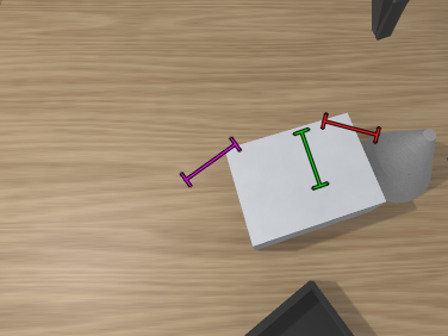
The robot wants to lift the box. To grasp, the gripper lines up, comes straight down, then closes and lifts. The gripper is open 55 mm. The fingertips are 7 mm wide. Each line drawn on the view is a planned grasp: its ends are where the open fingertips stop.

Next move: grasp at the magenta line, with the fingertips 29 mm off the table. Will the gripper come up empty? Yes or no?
Yes
